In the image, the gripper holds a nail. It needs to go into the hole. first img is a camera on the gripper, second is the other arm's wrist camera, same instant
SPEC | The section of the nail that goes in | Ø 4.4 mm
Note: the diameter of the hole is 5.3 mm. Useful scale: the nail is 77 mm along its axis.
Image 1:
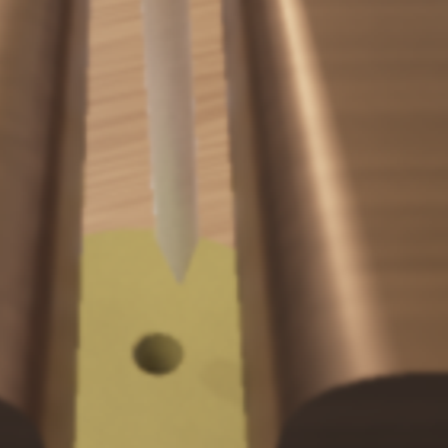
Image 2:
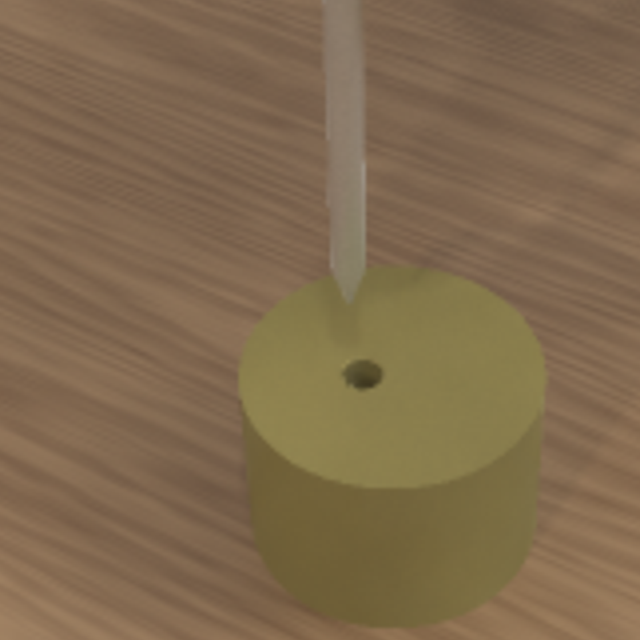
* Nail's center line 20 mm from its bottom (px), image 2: (346, 185)
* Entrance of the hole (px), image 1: (158, 352)
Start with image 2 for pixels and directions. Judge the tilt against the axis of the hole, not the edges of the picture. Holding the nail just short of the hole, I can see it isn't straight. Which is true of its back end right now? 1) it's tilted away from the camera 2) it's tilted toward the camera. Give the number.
2
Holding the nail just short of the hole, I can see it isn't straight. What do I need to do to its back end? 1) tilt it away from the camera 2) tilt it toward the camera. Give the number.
1
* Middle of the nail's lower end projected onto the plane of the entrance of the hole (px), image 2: (350, 363)
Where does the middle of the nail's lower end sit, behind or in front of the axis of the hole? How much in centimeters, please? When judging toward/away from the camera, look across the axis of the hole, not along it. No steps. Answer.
0.2 cm behind
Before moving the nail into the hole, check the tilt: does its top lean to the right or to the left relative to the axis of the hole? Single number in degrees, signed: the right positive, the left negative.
+0.5
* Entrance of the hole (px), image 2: (362, 373)
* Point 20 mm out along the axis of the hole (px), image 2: (359, 259)
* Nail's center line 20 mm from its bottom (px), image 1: (172, 134)
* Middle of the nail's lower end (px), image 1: (180, 281)
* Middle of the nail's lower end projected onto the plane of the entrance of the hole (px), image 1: (180, 352)
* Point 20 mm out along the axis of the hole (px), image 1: (156, 218)
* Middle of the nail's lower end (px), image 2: (348, 302)
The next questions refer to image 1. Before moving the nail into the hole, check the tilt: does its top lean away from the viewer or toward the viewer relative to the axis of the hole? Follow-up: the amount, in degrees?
1.1° away
